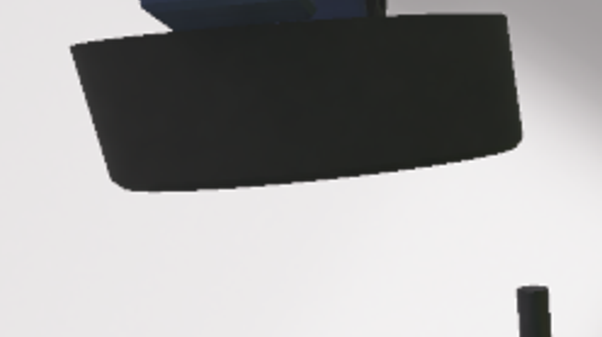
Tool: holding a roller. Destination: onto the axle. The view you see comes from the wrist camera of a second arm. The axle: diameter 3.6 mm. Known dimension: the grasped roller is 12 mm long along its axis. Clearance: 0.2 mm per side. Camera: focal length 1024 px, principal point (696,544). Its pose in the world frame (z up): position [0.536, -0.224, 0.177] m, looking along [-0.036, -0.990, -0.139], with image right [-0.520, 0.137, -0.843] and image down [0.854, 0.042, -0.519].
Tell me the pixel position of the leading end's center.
(329,164)
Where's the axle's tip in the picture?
(532,288)
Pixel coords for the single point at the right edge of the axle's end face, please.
(548,287)
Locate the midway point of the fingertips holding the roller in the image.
(296,72)
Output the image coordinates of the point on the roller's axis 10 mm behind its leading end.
(304,54)
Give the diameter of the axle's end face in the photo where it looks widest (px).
33
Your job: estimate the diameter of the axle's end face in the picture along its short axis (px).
6
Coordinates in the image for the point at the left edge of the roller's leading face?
(120,185)
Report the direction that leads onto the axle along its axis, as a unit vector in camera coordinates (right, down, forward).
[0.00, 0.91, 0.42]
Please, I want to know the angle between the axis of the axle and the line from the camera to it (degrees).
79
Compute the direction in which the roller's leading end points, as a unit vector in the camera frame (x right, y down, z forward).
[0.08, 0.90, 0.43]
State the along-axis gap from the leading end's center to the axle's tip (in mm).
13.2
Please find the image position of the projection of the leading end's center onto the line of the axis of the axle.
(524,161)
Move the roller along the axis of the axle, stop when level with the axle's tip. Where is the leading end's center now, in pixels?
(347,295)
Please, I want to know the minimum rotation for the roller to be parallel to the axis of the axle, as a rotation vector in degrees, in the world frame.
[-1, -4, 1]
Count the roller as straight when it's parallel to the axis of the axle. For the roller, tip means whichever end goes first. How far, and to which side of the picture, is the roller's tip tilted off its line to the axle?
5° to the right
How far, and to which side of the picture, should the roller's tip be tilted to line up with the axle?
5° to the left
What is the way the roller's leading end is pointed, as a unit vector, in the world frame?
[0.71, -0.38, -0.59]
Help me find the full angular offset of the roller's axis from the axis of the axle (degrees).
5
